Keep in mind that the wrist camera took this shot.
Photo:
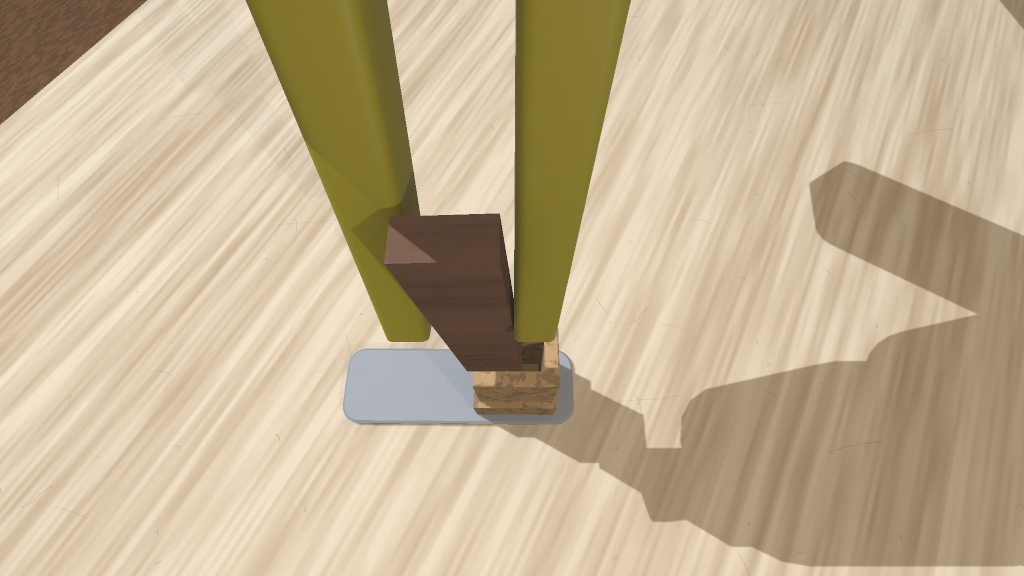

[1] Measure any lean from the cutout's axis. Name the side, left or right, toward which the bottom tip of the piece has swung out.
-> right

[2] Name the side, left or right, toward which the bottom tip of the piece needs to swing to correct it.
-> left

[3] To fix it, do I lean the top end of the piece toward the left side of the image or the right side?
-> Right side

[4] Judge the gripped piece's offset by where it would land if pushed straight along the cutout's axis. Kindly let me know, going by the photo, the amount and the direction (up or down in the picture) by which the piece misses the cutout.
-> Down, 3 mm

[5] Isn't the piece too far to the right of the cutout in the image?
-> No

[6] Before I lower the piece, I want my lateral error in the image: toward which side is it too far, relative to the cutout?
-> The left.

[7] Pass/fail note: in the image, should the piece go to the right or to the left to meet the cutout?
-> To the right
